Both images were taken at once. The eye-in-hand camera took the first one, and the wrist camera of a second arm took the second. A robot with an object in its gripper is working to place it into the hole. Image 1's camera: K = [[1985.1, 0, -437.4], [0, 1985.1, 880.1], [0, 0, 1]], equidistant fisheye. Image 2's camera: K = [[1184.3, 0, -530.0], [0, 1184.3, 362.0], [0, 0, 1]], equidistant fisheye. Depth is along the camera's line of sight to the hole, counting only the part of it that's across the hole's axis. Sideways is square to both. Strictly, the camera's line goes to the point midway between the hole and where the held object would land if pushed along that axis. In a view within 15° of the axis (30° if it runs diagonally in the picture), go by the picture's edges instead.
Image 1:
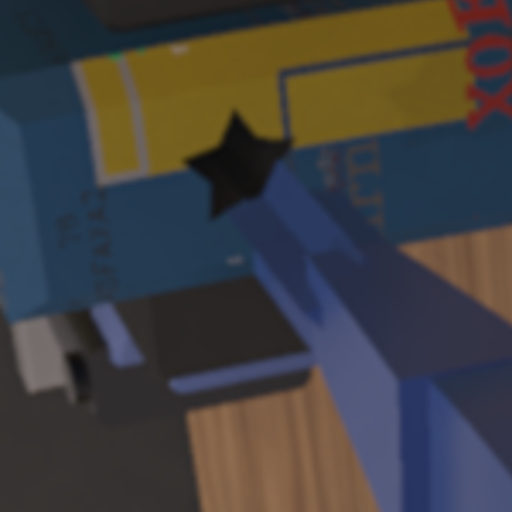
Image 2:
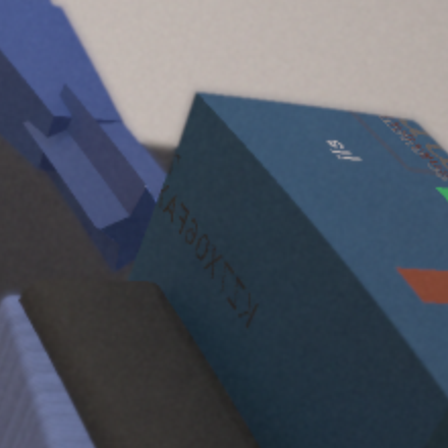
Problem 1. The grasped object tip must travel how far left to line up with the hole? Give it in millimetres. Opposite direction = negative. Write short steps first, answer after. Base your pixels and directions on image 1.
Tip at (283, 216), hole at (241, 167)
Gap along the axis ≈ 8.5 mm
Pushed straight in, it lands at (241, 165)
Its miss has a component of 0.5 px left
Scale that way ≈ 14.25 px/mm
Offset = 0.5 / 14.25 = 0.0 mm
=> 0.0
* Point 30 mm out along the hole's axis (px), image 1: (413, 381)
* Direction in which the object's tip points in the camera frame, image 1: [-0.03, -0.67, 0.74]
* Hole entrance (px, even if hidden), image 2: (198, 307)
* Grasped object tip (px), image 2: (144, 231)
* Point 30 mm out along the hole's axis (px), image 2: (35, 84)
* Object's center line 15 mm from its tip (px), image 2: (64, 123)
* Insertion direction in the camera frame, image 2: [0.00, 0.66, -0.75]
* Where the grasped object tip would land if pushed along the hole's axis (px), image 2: (196, 307)
